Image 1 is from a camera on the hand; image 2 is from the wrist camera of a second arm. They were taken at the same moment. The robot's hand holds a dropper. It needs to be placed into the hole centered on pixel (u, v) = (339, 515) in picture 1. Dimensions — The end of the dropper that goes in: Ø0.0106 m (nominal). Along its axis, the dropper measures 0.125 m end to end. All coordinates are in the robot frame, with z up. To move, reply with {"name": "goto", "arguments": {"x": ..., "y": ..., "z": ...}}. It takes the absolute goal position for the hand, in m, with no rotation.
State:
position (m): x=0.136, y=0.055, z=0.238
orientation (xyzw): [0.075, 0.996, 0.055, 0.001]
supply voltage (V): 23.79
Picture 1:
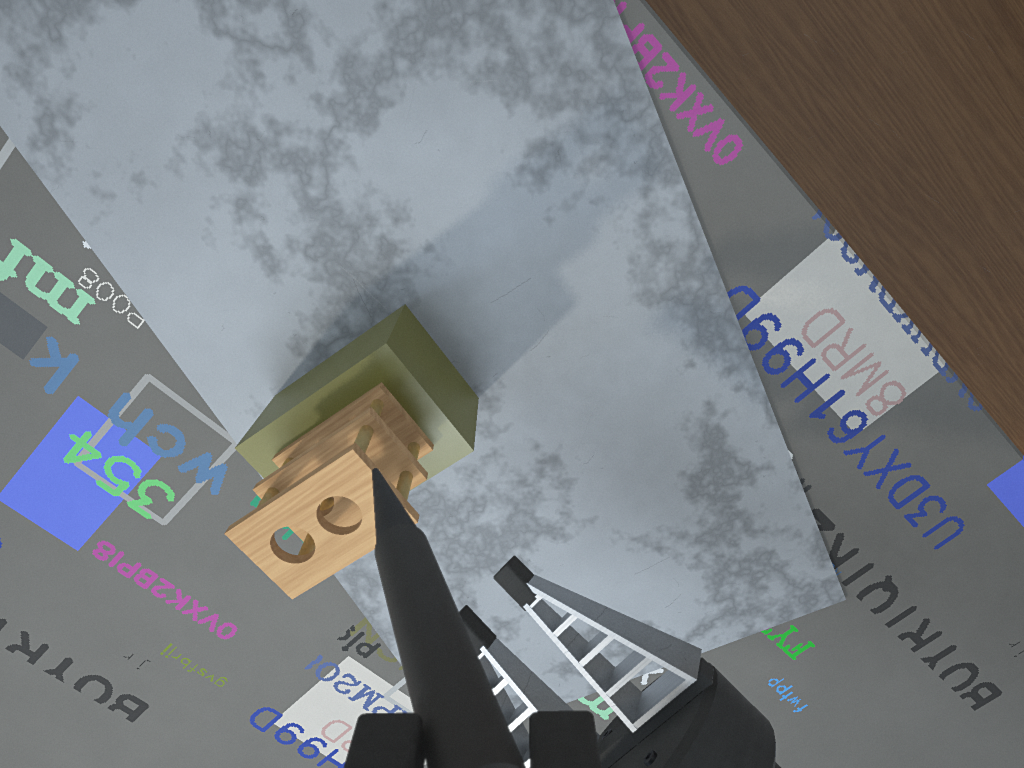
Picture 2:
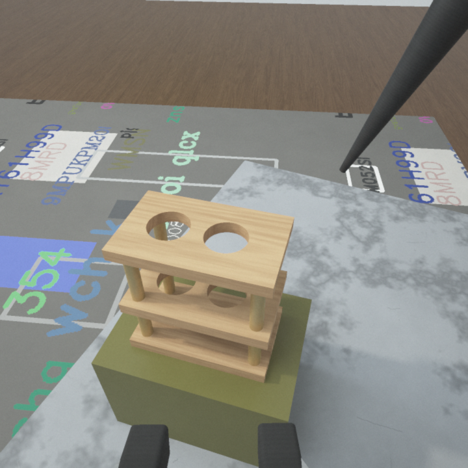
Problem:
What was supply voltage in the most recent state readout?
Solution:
23.79 V

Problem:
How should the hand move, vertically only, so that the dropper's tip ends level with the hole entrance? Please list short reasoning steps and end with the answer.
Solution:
Now at x=0.136, y=0.055, z=0.238
Move by x=0.000, y=0.000, z=-0.023
x: 0.136 + 0.000 = 0.136
y: 0.055 + 0.000 = 0.055
z: 0.238 - 0.023 = 0.215
Final answer: {"name": "goto", "arguments": {"x": 0.136, "y": 0.055, "z": 0.215}}

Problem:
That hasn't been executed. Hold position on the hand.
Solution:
{"name": "goto", "arguments": {"x": 0.136, "y": 0.055, "z": 0.238}}
